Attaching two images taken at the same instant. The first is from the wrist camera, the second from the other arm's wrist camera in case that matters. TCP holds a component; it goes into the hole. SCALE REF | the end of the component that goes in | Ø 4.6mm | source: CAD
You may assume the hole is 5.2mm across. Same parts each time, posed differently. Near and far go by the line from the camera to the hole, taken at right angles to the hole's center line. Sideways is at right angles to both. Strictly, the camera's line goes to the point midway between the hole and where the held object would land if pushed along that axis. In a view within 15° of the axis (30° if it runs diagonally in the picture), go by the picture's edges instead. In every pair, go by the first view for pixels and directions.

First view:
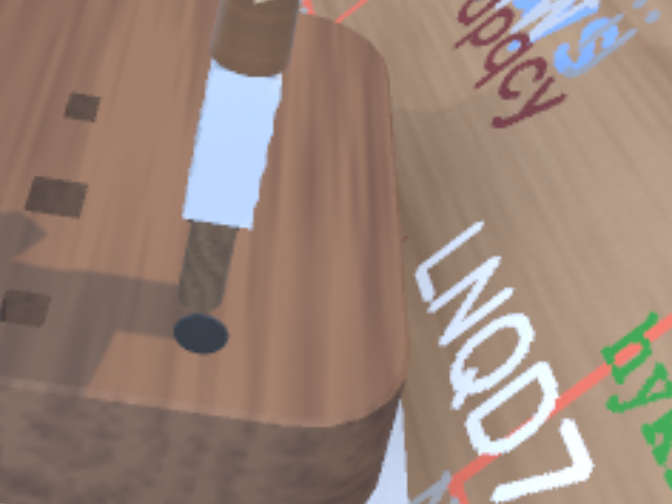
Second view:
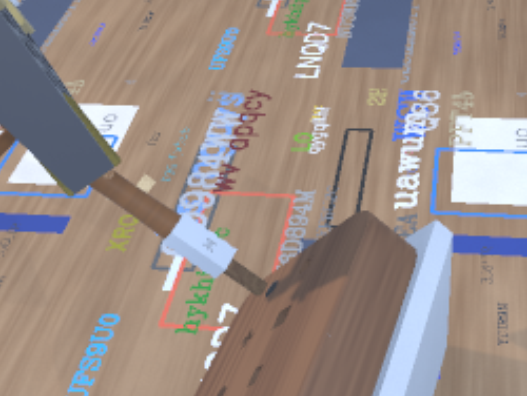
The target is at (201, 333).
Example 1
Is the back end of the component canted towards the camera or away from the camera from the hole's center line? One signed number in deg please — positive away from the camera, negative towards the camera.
-0.4
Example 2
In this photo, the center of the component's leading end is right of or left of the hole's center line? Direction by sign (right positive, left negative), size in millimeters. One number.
-1

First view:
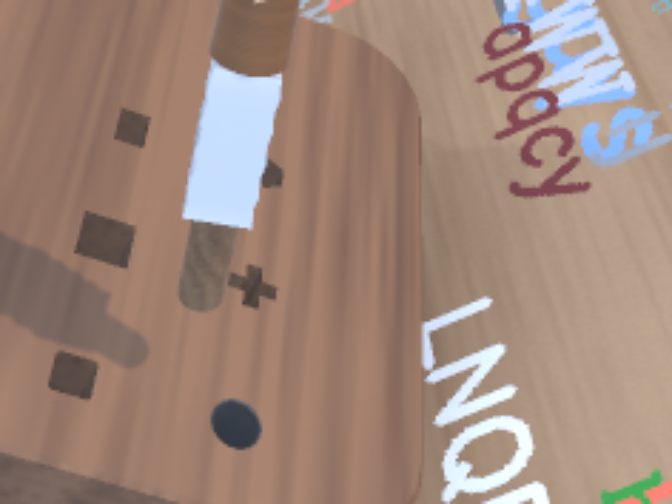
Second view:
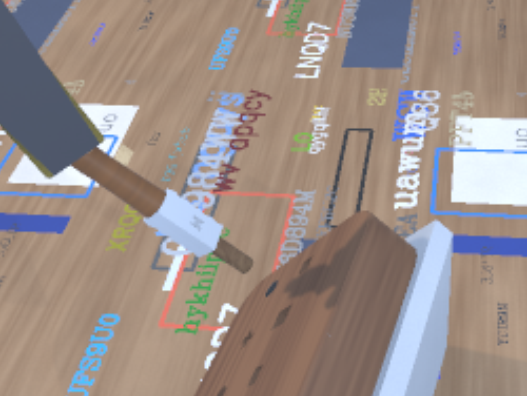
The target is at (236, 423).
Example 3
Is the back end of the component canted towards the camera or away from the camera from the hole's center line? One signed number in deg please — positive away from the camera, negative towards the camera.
5.2
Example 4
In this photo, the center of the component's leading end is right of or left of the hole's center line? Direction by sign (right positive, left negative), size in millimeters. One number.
-10
